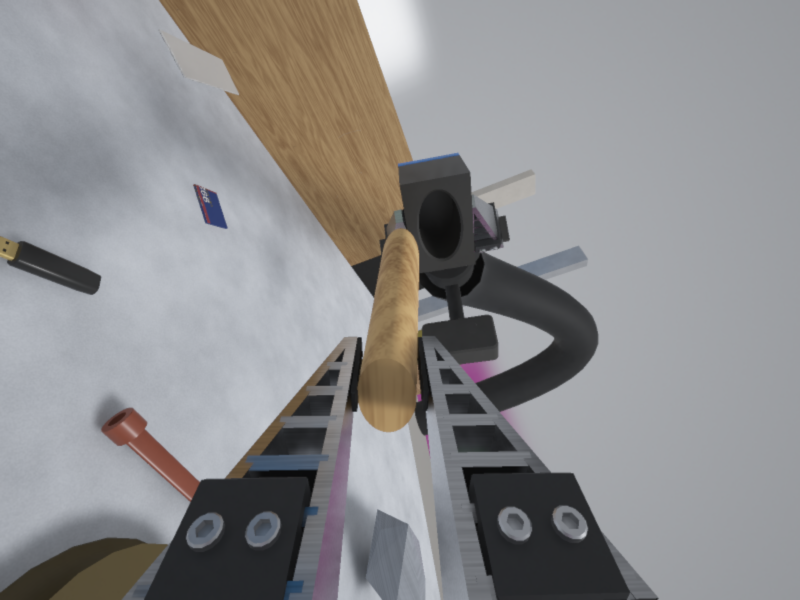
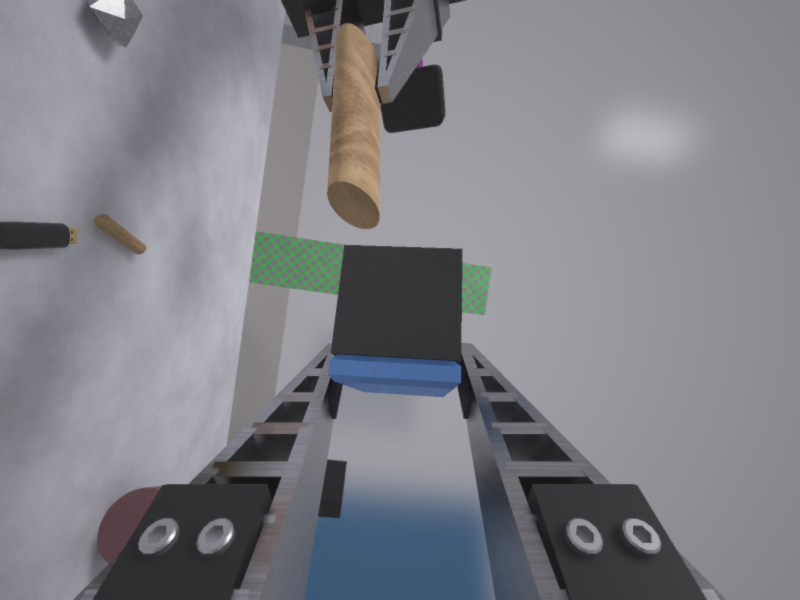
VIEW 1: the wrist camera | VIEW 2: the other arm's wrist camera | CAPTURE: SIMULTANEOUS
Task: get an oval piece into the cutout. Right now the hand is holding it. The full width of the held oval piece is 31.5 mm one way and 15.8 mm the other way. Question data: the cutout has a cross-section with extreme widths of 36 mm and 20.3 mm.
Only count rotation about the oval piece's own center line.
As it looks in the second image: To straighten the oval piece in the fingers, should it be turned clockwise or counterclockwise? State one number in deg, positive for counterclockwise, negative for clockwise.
0.0

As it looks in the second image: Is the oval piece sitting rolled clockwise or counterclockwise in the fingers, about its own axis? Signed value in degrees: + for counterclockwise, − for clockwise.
0.0

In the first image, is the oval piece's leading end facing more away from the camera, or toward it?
away

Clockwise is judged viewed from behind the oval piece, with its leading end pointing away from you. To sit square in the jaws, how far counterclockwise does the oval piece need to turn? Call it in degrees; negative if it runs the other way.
0.0
